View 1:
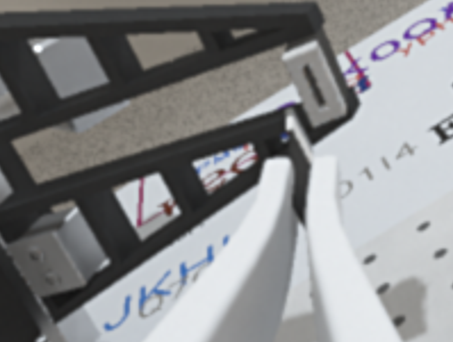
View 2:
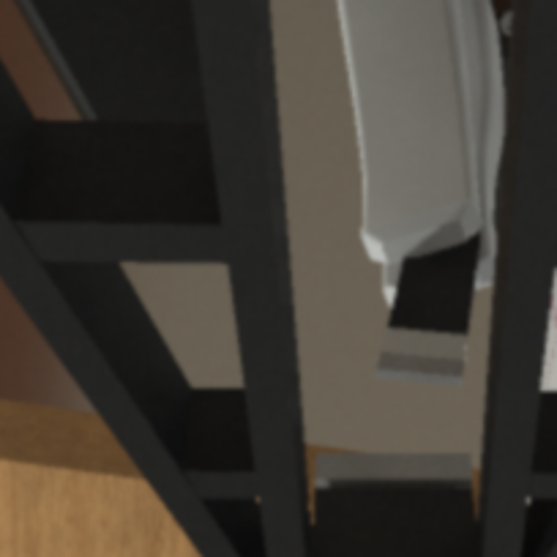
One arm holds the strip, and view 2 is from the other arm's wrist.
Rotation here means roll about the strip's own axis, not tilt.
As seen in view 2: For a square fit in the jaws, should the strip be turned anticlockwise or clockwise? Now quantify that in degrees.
anticlockwise, 21 degrees

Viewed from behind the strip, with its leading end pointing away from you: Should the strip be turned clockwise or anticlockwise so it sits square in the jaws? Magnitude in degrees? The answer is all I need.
clockwise, 21 degrees

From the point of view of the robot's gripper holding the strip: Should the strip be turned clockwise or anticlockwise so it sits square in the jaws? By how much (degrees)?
clockwise, 21 degrees
